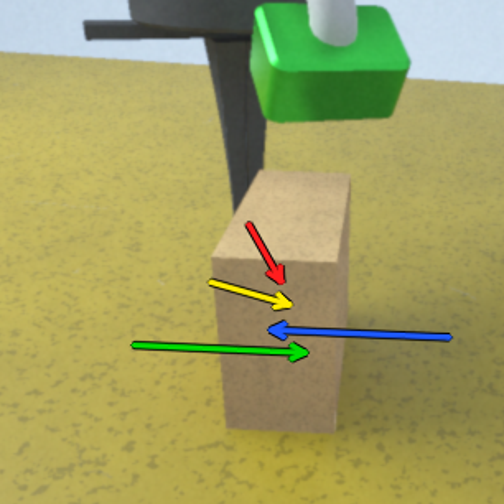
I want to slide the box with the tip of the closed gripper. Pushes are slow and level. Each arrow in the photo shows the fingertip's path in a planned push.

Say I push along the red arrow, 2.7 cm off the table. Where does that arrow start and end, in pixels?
From (248, 224) to (281, 281)

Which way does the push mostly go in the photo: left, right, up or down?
down

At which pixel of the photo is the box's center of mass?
(293, 290)

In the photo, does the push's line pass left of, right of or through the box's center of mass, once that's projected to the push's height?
Through it

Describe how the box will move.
It slides along with almost no turn.
